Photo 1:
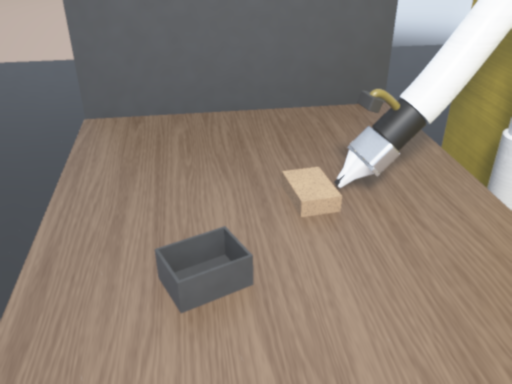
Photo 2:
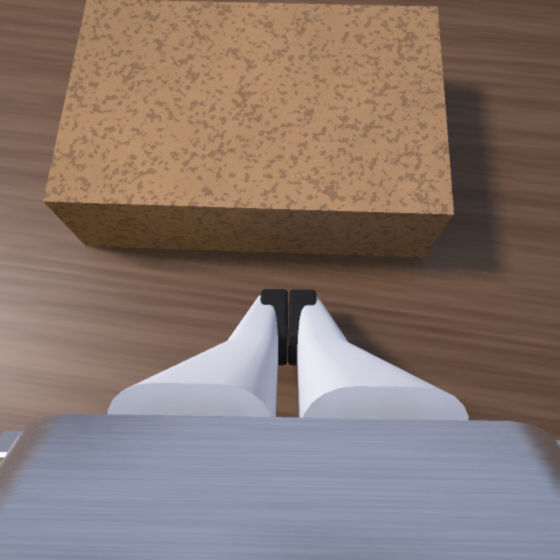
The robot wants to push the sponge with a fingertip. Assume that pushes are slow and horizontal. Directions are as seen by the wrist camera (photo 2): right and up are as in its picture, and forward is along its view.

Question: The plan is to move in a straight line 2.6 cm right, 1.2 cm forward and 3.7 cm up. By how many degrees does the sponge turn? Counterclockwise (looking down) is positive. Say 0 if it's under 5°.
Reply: 20

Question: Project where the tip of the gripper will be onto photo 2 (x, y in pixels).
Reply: (370, 182)

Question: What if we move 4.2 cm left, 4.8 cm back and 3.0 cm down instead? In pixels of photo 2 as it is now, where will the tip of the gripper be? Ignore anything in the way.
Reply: (75, 471)

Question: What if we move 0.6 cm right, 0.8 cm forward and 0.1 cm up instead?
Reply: (307, 297)
